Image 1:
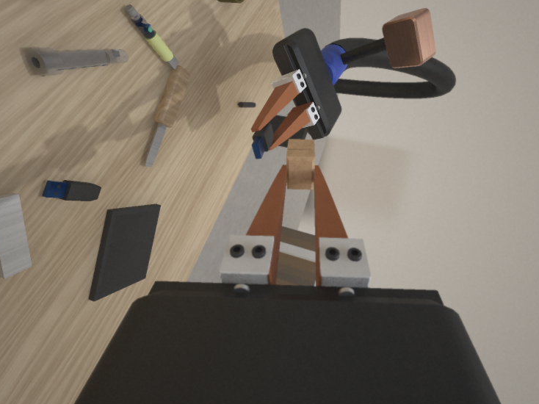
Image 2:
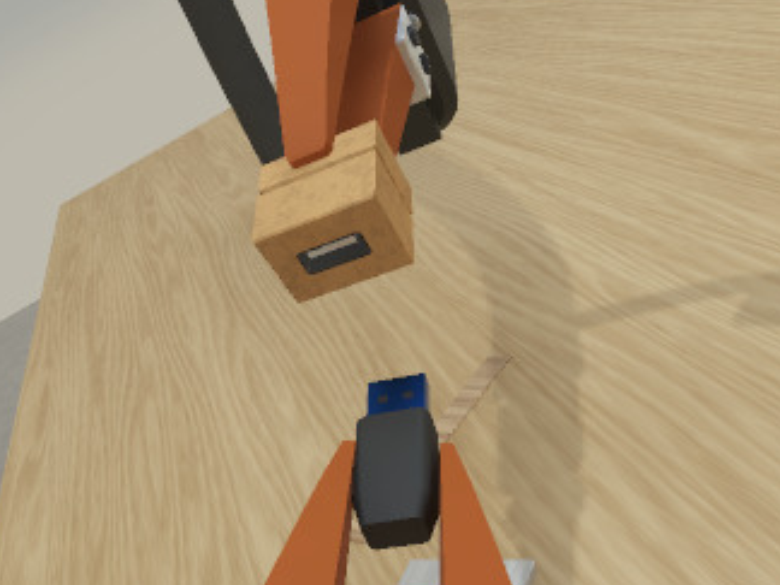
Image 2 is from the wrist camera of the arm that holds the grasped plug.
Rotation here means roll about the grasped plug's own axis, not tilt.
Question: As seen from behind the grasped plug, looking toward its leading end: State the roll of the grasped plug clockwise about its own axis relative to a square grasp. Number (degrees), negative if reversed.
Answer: -15

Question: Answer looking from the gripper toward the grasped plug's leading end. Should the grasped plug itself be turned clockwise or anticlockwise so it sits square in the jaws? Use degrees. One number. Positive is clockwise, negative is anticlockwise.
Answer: 15

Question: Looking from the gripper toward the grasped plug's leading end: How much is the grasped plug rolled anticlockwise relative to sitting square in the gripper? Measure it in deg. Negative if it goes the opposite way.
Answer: 15

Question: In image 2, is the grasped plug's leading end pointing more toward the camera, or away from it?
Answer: away

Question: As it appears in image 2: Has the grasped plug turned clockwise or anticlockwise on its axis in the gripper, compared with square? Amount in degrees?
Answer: 15° anticlockwise
